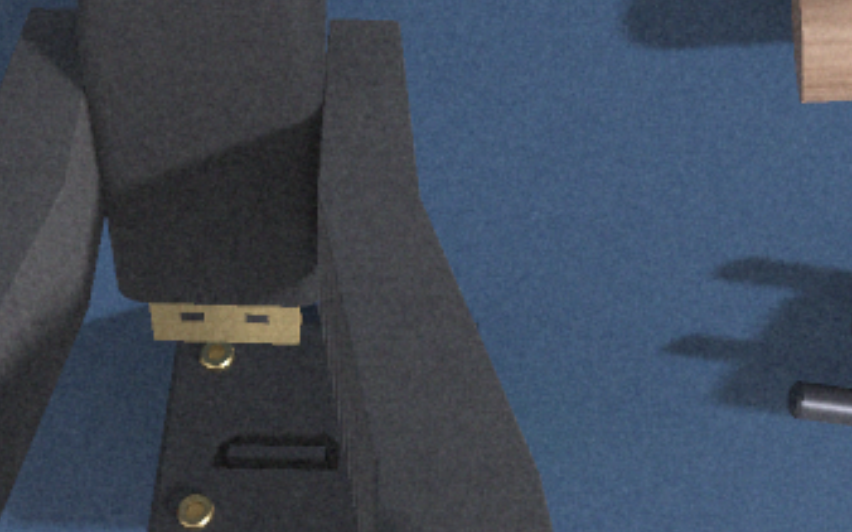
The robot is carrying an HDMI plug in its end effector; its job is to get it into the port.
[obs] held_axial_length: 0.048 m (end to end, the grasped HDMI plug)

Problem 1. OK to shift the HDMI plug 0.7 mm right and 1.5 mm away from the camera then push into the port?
No. Tilt the HDMI plug's tail end 7.7° left and 4.1° towards the camera, pivoting on its tip. Roll it 2.4° clockwise, as seen from its tail end. Then make that move, and guide it straight in.
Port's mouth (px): (275, 448)
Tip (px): (229, 324)
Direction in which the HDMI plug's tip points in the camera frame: [-0.05, 0.67, 0.74]
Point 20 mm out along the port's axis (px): (249, 366)
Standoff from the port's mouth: 31.9 mm
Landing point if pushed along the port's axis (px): (274, 461)
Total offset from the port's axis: 1.6 mm
